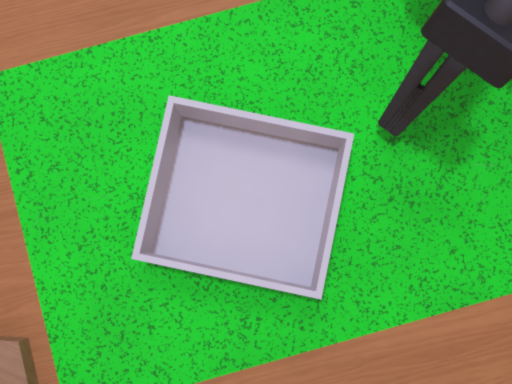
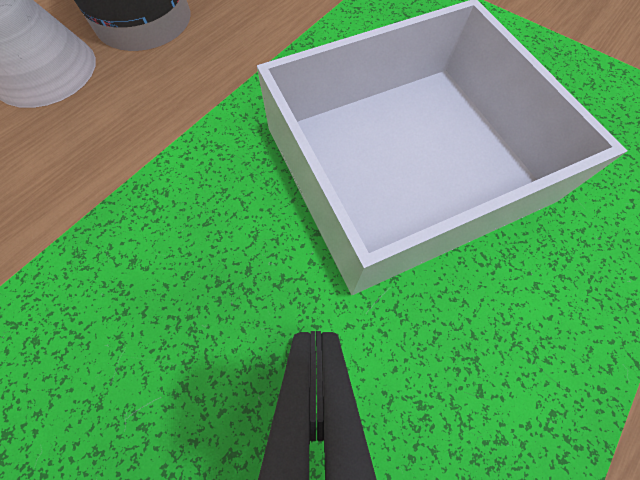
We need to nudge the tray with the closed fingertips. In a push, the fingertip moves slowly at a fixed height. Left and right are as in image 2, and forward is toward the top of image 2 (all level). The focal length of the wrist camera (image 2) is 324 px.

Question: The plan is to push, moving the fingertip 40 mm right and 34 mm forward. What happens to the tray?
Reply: It slides along with almost no turn.

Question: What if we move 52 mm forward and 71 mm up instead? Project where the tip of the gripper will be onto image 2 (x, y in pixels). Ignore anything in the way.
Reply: (316, 70)

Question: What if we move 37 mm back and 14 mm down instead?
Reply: (315, 447)
